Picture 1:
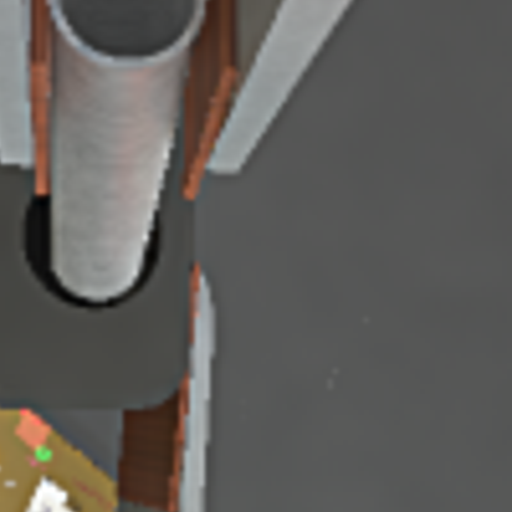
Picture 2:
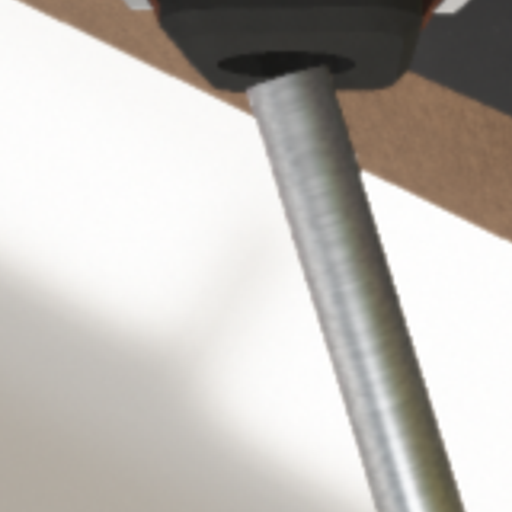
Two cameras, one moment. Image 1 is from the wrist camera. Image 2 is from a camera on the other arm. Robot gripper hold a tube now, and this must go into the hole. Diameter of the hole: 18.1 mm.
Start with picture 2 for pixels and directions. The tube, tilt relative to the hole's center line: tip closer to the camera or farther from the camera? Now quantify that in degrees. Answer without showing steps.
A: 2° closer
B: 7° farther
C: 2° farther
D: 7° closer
D
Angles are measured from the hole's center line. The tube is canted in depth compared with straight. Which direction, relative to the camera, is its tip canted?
Toward the camera
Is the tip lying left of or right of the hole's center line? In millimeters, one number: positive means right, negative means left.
0.0
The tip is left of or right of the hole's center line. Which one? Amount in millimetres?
0.0 mm
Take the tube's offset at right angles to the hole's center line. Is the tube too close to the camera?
Yes.
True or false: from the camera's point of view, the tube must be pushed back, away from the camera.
True
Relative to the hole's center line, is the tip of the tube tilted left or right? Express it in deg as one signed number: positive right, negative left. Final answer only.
-17
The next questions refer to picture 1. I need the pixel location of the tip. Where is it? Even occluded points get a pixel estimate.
[97, 255]
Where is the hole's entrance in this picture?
[93, 236]
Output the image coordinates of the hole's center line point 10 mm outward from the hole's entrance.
[119, 229]
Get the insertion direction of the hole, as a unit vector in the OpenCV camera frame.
[-0.37, 0.01, 0.93]
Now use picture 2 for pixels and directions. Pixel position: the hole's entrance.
[287, 65]
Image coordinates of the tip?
[286, 77]
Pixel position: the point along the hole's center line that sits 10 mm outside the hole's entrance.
[287, 141]
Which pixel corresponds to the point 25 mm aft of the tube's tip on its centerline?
[344, 265]
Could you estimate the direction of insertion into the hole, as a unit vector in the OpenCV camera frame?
[-0.02, -0.99, 0.16]
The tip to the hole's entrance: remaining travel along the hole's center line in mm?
2.1 mm
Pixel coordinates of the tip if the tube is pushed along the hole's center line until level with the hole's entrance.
[286, 61]
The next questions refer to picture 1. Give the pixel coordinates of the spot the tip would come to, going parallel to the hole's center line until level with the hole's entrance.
[91, 256]
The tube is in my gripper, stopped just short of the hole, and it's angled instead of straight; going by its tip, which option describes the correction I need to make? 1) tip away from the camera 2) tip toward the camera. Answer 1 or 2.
2
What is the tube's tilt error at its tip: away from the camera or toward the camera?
The tip is off by 14° away from the camera.
